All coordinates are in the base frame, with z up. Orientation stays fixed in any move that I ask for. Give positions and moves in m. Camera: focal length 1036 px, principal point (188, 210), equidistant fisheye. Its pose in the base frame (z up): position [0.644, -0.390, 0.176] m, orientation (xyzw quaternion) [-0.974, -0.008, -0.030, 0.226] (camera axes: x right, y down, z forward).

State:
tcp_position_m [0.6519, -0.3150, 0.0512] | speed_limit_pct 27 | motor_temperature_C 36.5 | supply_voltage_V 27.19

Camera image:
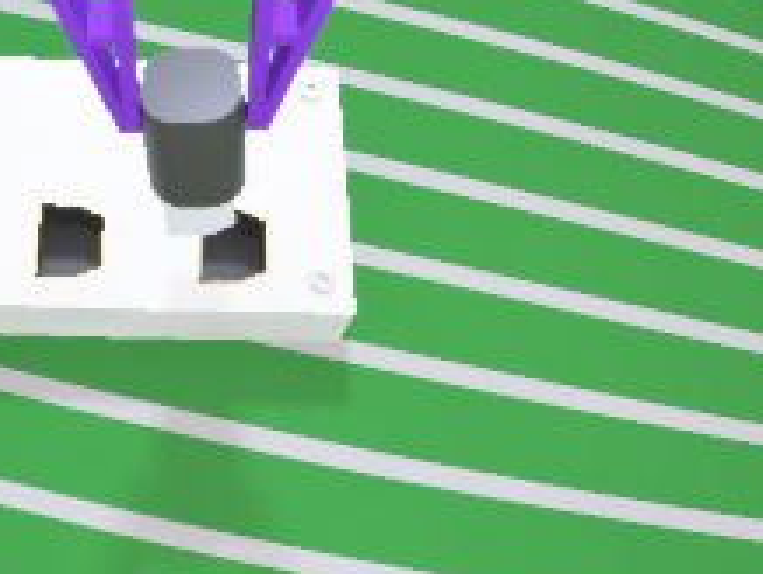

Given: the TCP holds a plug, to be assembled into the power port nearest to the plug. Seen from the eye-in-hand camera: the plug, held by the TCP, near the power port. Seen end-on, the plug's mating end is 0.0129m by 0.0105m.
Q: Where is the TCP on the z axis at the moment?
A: 0.0512 m

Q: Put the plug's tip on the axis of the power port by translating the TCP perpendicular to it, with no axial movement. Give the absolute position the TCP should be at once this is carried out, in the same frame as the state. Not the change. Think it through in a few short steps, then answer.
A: Now at [0.6519, -0.3150, 0.0512]
Move by [0.0067, 0.0000, 0.0000]
x: 0.6519 + 0.0067 = 0.6586
y: -0.3150 + 0.0000 = -0.3150
z: 0.0512 + 0.0000 = 0.0512
=> [0.6586, -0.3150, 0.0512]

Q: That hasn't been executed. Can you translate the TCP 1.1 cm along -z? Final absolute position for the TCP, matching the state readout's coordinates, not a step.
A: [0.6519, -0.3150, 0.0402]

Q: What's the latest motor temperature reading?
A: 36.5 C
